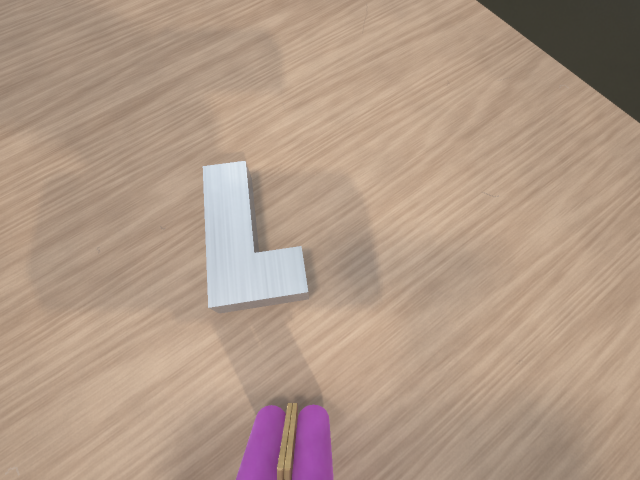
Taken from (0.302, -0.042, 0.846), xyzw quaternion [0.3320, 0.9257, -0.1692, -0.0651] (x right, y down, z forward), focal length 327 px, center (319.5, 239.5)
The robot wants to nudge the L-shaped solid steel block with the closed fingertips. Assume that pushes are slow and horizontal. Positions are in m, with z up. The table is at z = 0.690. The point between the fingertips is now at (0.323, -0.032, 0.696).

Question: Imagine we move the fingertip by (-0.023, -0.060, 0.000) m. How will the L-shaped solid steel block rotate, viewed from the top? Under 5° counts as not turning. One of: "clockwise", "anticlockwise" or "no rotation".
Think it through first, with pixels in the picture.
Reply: The push goes from (292, 419) to (252, 274).
In the picture, it goes mostly up.
The center of mass is at (244, 244).
The push's line passes through the center of mass.
Pushing up, through the center of mass, slides it with almost no turn.
Answer: no rotation
